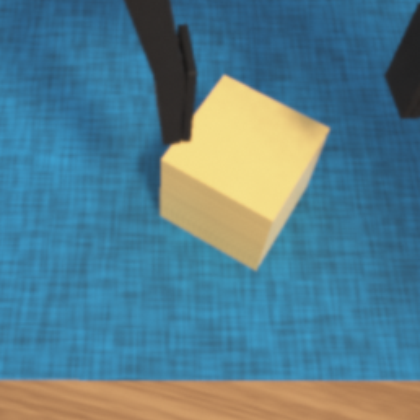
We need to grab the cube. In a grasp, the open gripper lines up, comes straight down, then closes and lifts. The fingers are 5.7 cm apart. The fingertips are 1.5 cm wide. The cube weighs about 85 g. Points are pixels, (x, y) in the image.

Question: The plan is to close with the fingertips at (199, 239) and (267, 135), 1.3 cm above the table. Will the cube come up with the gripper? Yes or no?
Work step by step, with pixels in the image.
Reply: Way in: clear.
The fingers overlap it by 3.2 cm from their tips.
Width at the pads: 4.5 cm
Once gripped, the pads press on it head-on.
Weight: about 85 g
Center of mass: (240, 174), 0.1 cm horizontally from the middle of where it's gripped
The pads can hold that.
Answer: Yes
